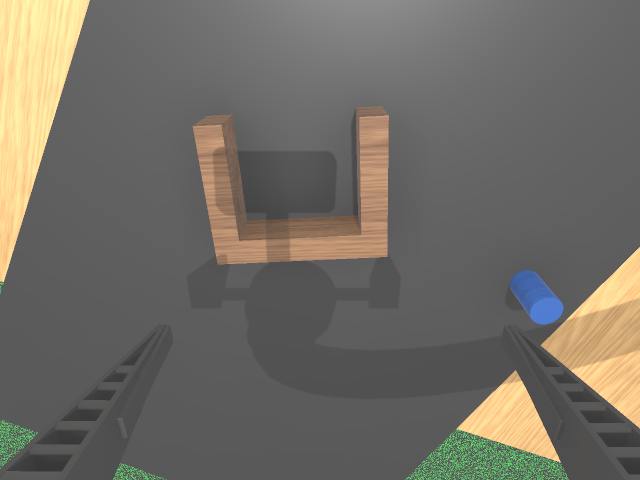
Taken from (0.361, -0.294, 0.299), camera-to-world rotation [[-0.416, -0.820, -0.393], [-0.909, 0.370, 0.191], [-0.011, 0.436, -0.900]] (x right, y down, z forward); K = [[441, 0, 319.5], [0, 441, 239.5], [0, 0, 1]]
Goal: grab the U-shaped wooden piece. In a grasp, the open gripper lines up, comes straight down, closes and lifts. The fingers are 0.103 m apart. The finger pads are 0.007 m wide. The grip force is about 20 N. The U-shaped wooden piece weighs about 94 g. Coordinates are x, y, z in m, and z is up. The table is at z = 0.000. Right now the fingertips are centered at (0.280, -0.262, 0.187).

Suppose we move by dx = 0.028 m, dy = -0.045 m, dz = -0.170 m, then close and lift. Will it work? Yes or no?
No
